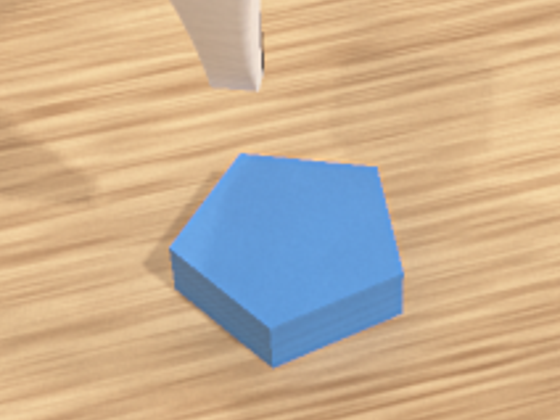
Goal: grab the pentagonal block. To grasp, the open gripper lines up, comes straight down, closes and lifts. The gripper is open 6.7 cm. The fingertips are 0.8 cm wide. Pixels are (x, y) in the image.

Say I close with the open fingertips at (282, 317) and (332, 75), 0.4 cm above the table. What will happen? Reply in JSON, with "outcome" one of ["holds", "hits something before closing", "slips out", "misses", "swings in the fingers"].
{"outcome": "hits something before closing"}
